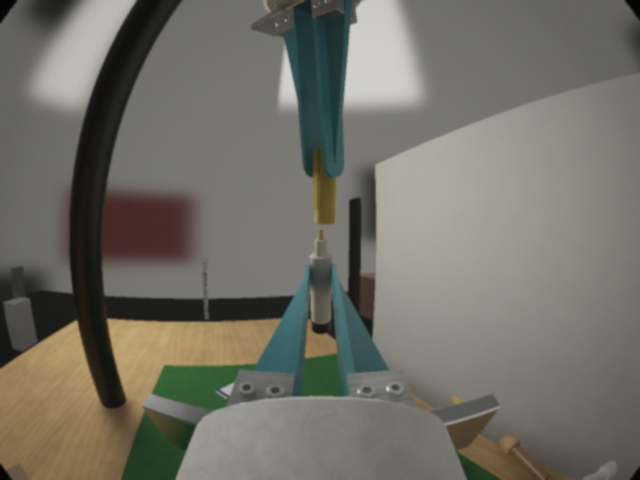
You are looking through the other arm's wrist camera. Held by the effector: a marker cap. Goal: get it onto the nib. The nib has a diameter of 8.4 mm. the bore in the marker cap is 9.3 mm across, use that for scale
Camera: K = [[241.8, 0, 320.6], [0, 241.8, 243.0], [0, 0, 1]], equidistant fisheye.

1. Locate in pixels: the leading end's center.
(325, 222)
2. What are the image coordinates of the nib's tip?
(321, 229)
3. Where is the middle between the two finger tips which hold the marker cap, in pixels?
(324, 177)
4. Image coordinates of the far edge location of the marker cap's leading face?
(325, 220)
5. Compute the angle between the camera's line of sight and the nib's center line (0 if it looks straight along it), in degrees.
77 degrees
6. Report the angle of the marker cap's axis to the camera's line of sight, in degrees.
77 degrees
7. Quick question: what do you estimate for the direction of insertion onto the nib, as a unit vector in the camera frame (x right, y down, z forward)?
[0.00, 0.96, 0.28]
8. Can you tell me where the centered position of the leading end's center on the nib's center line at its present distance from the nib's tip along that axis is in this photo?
(321, 223)
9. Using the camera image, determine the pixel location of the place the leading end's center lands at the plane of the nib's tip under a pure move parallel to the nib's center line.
(325, 228)
